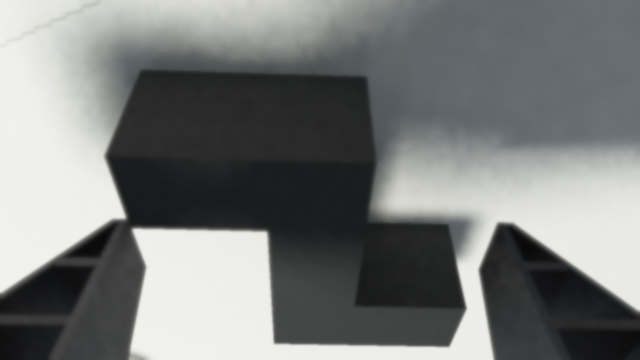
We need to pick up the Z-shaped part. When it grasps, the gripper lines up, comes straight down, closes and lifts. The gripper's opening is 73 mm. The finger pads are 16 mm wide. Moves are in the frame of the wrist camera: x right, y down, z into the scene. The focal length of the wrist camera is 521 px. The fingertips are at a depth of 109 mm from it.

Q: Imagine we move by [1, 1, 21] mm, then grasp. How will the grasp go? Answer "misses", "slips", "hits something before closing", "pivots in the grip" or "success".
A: success
